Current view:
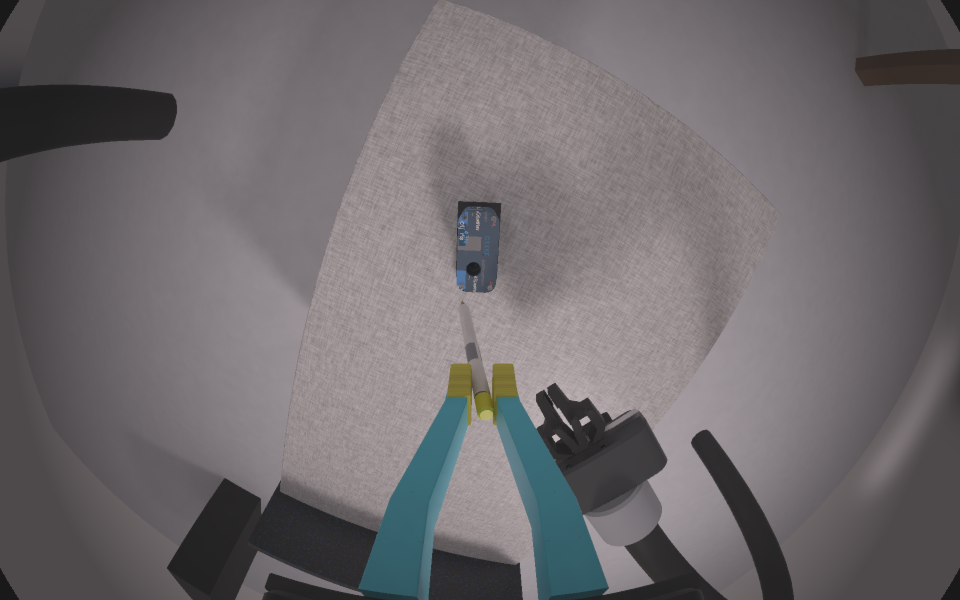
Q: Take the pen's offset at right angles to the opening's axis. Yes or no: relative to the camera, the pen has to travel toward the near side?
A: Yes
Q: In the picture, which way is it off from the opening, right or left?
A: left
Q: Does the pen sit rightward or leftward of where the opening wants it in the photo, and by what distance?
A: Leftward, 6.1 mm
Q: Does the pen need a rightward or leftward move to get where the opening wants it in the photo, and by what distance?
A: Rightward, 6.1 mm
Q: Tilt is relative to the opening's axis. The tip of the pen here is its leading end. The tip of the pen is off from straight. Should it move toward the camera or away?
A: away
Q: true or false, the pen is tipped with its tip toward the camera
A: true
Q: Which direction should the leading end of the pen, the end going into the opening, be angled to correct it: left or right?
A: right
